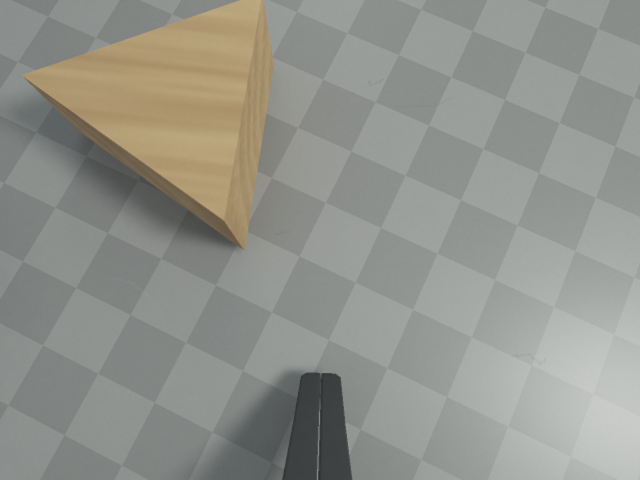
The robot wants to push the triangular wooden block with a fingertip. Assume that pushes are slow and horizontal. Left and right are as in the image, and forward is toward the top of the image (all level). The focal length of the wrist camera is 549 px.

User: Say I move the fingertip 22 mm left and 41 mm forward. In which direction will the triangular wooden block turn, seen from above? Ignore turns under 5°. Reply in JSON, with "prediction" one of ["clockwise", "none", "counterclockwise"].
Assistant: {"prediction": "none"}
